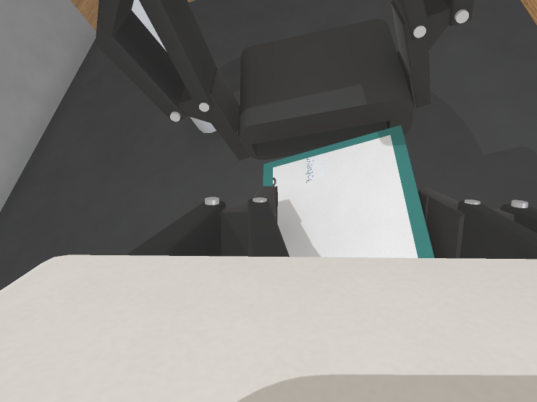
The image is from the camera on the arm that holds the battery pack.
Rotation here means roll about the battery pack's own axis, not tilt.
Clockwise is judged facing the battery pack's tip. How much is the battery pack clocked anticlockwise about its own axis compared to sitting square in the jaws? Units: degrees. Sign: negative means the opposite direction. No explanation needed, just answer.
-26

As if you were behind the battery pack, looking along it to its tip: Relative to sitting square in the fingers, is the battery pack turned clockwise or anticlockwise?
anticlockwise

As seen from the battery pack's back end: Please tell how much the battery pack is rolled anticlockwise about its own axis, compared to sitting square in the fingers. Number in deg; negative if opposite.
+26
